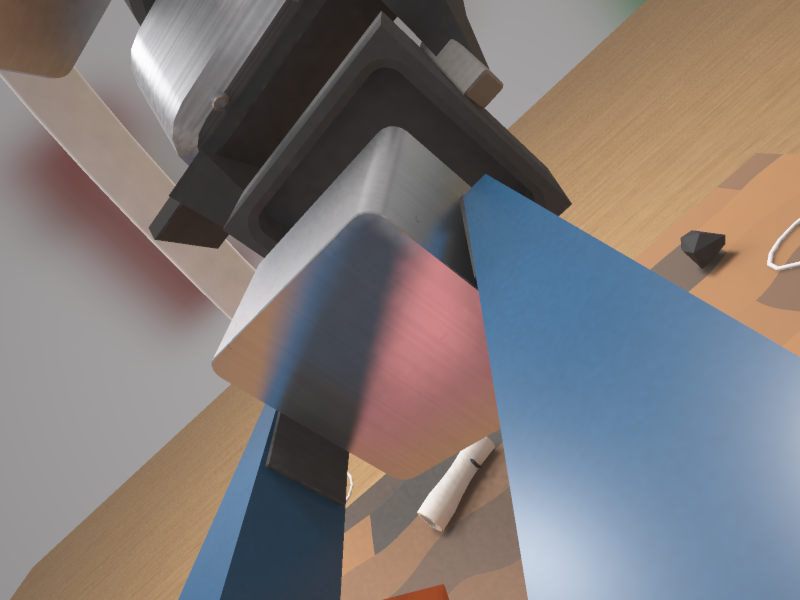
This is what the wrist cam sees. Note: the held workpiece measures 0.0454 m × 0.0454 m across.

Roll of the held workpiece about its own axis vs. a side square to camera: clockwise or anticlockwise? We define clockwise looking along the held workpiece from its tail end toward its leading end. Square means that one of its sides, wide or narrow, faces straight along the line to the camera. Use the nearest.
clockwise

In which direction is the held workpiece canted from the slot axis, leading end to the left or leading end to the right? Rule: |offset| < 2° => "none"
right

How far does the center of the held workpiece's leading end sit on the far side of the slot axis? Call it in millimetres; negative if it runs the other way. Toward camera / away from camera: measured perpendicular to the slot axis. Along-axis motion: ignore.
+3.4

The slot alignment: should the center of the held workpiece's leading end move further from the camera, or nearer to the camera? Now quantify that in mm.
nearer, 3.4 mm

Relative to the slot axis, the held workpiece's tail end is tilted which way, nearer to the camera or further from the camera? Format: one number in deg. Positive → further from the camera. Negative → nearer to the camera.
+7

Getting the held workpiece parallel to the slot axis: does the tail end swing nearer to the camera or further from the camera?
nearer

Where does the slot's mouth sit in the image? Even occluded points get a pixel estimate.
(396, 217)

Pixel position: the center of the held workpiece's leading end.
(405, 272)

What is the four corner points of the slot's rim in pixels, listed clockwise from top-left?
(383, 59), (544, 206), (405, 336), (249, 227)

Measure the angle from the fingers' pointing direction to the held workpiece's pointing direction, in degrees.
8°

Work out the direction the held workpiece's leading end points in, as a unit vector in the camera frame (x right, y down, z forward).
[0.10, -0.64, 0.76]

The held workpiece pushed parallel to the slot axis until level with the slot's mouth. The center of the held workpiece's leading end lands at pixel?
(402, 230)

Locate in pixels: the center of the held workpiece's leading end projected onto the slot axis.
(397, 258)

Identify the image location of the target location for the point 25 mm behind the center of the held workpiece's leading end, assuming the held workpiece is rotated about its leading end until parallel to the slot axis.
(409, 348)
